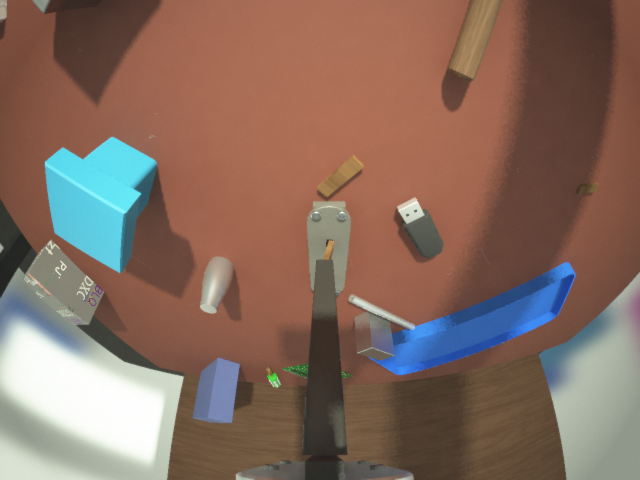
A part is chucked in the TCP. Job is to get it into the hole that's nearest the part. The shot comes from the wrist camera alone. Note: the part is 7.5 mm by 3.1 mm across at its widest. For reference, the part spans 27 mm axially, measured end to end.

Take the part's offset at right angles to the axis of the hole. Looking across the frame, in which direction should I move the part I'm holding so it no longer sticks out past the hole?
To the left.

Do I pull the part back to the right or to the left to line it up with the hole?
left

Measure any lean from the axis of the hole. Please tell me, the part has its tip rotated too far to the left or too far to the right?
Too far to the right.
